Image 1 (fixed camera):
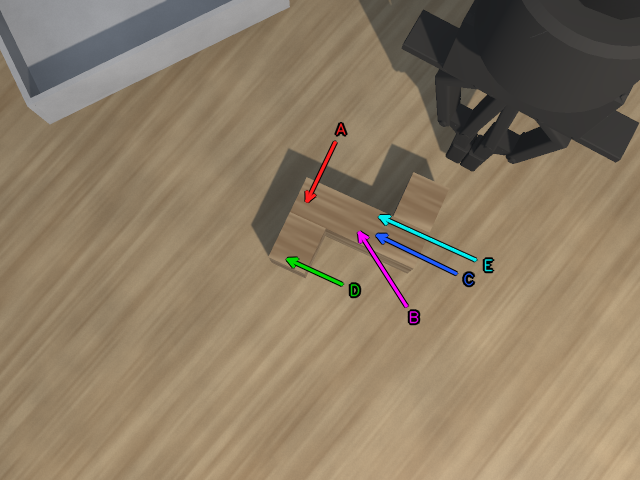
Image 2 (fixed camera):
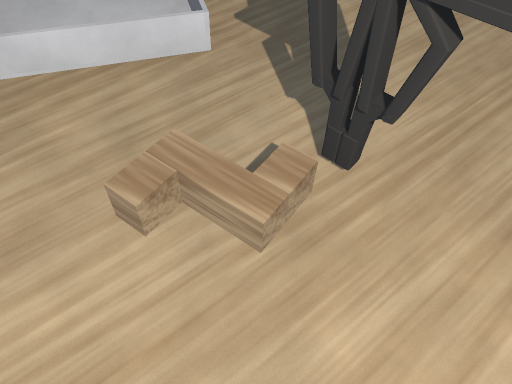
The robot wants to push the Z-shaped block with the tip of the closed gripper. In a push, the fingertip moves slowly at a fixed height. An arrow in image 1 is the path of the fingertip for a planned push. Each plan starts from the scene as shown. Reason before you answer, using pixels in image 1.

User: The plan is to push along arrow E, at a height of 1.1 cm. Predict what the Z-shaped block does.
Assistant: Center of mass: [358, 226]
Path: [475, 259] to [380, 216]
Looking along the push, its line passes 1.3 cm right of the center of mass.
Pushing on the right turns it counterclockwise.
Answer: It slides, and turns counterclockwise by about 10° (seen from above).

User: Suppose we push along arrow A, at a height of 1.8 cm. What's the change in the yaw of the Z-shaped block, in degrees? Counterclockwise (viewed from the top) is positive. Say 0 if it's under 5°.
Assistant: Center of mass: [358, 226]
Path: [335, 142] to [307, 200]
Looking along the push, its line passes 3.7 cm right of the center of mass.
Pushing on the right turns it counterclockwise.
Answer: 18

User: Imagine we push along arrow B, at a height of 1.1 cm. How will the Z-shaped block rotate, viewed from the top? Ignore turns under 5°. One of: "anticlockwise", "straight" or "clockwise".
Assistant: Center of mass: [358, 226]
Path: [406, 306] to [359, 233]
Looking along the push, its line passes 0.1 cm left of the center of mass.
The fingertip meets that side 57° from head-on, so it slides along it, and the force ends up right of the center of mass.
That turns it counterclockwise.
Answer: anticlockwise
